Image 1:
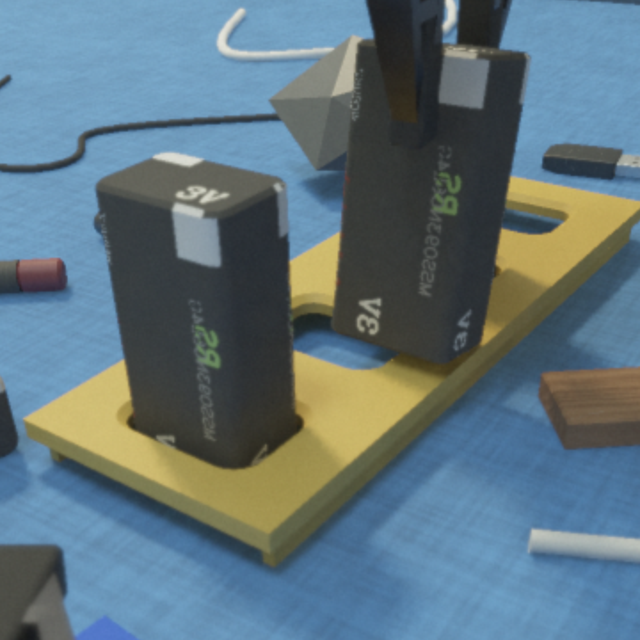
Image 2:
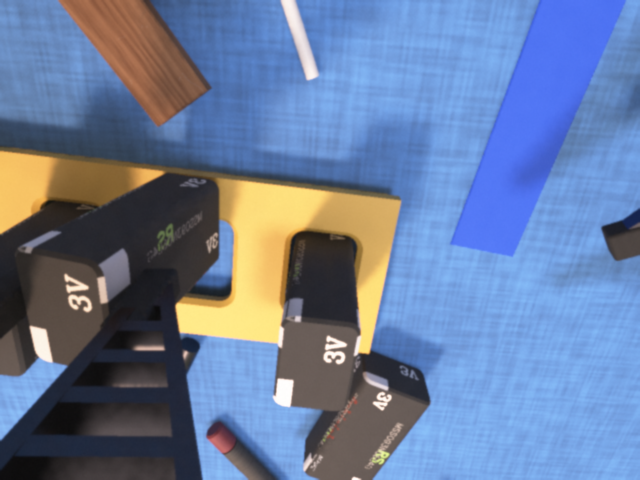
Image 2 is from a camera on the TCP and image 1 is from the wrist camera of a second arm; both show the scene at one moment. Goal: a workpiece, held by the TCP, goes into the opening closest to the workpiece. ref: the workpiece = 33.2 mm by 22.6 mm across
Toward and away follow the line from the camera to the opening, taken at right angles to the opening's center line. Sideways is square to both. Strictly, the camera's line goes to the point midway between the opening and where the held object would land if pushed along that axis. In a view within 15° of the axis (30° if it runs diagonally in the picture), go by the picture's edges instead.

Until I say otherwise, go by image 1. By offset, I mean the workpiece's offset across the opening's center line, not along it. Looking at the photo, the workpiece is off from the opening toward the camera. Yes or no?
Yes
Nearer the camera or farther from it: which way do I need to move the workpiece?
Farther from it.
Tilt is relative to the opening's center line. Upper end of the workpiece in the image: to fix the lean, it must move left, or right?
left
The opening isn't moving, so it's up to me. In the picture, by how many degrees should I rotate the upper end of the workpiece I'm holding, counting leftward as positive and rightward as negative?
5°
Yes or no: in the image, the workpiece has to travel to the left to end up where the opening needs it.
Yes
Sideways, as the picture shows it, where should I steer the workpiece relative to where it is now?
Further left
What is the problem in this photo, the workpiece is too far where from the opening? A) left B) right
B
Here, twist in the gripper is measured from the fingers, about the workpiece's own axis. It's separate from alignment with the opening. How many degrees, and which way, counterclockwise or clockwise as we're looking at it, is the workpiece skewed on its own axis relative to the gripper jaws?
6 degrees clockwise
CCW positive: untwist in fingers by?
+6°
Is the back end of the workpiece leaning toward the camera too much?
No
